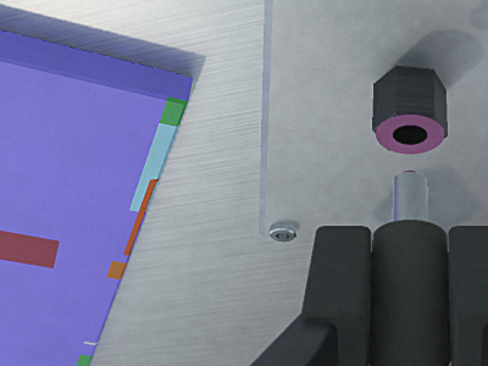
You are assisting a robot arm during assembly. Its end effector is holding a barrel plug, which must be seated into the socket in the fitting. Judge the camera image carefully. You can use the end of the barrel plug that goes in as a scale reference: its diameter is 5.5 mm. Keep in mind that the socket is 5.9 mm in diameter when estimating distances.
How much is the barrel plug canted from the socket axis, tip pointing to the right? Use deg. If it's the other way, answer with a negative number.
0
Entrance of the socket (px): (410, 134)
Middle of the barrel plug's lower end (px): (410, 176)
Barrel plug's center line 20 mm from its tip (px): (409, 293)
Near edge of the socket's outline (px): (410, 124)
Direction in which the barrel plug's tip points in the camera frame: [0.00, -0.78, 0.62]
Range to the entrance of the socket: 14.5 cm
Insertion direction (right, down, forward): [0.00, -0.78, 0.62]
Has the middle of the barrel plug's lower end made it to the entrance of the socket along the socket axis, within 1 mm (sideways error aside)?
No
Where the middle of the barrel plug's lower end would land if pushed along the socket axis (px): (410, 134)
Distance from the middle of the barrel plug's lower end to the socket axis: 0.0 mm
